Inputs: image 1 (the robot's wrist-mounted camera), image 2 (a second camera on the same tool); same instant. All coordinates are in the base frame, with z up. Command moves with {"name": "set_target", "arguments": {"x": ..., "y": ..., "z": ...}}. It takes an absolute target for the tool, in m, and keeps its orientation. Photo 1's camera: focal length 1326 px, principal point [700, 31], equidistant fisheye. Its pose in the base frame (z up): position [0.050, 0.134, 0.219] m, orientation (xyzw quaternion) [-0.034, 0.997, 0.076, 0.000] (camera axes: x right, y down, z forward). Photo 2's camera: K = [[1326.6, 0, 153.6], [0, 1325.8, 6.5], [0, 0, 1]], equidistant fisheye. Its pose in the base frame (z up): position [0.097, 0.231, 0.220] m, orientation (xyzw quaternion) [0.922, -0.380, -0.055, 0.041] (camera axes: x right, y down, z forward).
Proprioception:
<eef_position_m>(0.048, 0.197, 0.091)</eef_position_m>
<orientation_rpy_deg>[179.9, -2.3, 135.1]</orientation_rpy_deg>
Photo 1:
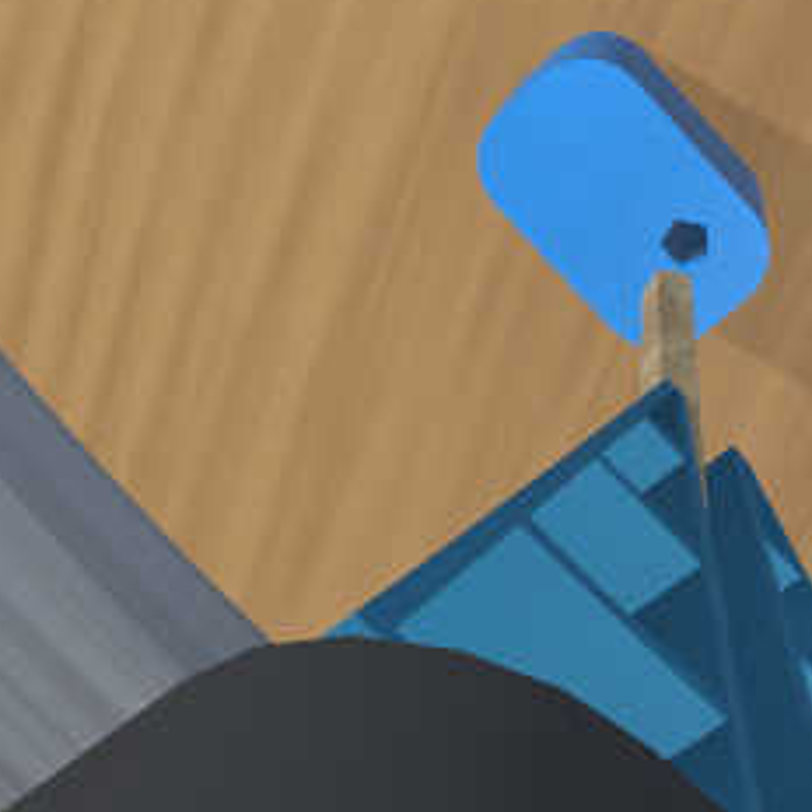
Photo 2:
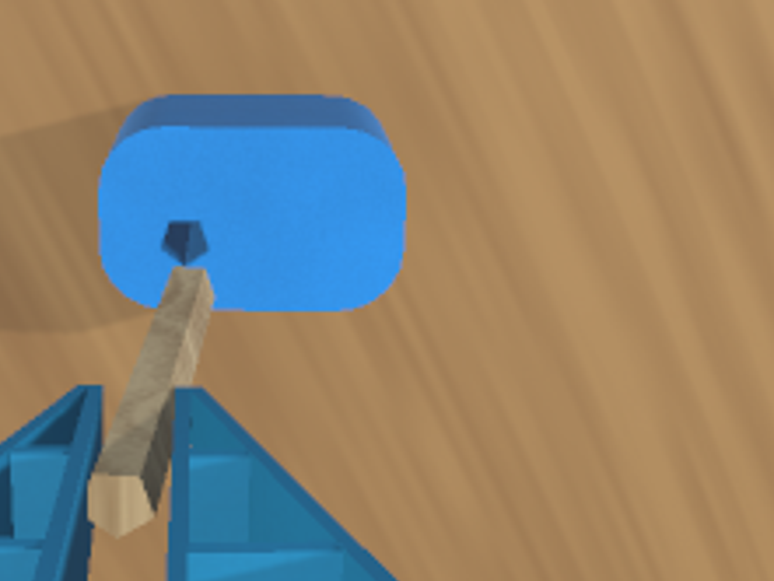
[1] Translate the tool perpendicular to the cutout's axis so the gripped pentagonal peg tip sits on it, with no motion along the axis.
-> {"name": "set_target", "arguments": {"x": 0.046, "y": 0.198, "z": 0.091}}

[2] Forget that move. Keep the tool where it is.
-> {"name": "set_target", "arguments": {"x": 0.048, "y": 0.197, "z": 0.091}}
